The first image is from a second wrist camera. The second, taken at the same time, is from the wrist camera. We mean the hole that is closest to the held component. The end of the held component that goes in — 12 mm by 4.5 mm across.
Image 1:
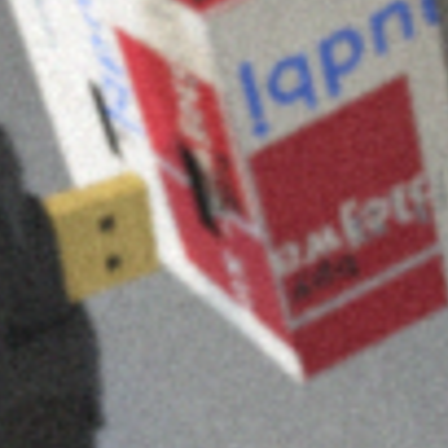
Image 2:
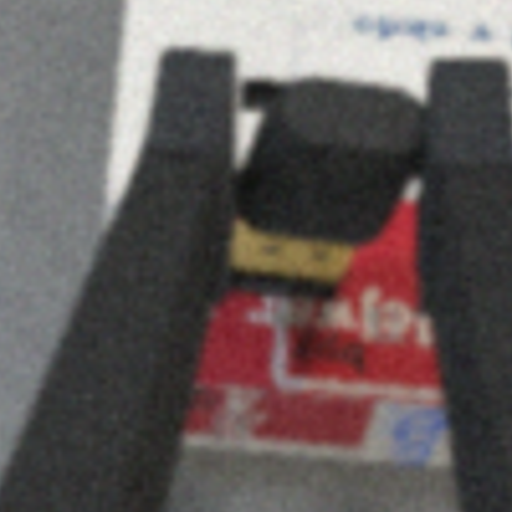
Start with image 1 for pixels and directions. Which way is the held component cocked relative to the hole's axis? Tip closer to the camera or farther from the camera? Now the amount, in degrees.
Farther, 3 deg

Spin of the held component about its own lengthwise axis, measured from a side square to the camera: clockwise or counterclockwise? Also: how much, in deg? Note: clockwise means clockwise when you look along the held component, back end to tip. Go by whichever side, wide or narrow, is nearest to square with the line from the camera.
Clockwise, 33 deg

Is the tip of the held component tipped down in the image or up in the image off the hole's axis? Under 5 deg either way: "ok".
Down

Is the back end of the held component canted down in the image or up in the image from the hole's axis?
Up

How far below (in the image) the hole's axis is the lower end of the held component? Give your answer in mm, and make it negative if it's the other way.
0

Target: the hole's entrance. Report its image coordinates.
[199, 191]

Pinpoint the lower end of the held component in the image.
[147, 219]

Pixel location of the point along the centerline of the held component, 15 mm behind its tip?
[26, 261]

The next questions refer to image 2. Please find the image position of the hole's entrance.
[283, 278]

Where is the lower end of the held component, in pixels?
[285, 255]

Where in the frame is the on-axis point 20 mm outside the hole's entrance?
[293, 205]

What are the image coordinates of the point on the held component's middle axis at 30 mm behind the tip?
[349, 124]

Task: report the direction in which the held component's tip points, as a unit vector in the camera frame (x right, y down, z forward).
[-0.08, 0.47, 0.88]

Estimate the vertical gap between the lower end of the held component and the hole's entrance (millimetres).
7 mm

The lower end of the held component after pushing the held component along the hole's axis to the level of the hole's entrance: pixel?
[282, 278]

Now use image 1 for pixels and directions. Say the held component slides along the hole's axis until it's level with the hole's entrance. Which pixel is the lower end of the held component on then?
[199, 191]

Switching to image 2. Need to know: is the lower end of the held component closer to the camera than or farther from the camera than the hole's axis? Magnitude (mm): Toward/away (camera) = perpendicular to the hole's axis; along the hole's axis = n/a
0 mm

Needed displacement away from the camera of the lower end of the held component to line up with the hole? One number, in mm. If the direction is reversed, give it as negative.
0
